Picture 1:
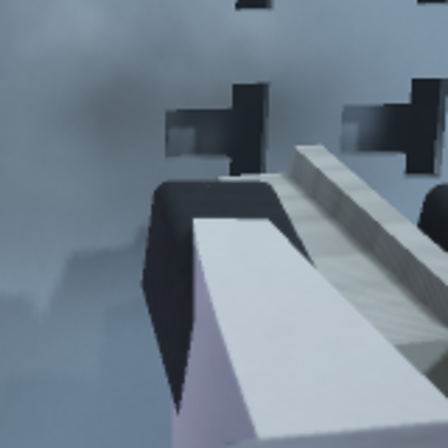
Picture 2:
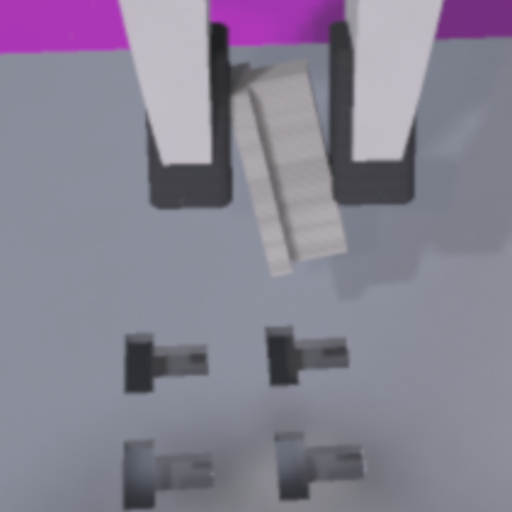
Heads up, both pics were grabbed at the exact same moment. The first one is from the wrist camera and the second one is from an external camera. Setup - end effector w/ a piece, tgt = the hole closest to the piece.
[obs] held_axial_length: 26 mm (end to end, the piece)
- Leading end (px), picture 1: [262, 194]
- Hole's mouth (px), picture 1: [216, 134]
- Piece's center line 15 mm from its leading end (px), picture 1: [347, 283]
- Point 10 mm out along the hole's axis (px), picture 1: [241, 156]
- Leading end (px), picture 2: [309, 250]
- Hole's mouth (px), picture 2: [308, 354]
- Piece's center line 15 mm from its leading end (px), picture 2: [285, 149]
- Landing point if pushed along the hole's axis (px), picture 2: [307, 344]
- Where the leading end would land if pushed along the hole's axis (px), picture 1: [215, 149]
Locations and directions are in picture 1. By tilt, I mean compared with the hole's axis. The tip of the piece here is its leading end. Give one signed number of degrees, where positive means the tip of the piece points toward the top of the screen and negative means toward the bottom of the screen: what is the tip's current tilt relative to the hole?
13
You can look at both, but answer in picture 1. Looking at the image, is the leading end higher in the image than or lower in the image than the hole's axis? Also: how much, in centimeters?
0.2 cm lower
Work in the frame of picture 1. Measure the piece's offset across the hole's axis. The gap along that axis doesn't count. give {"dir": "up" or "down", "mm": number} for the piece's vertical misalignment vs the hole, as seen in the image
{"dir": "down", "mm": 2}
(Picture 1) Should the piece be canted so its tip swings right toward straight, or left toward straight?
Right
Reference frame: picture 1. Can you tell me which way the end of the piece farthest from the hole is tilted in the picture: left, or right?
Right
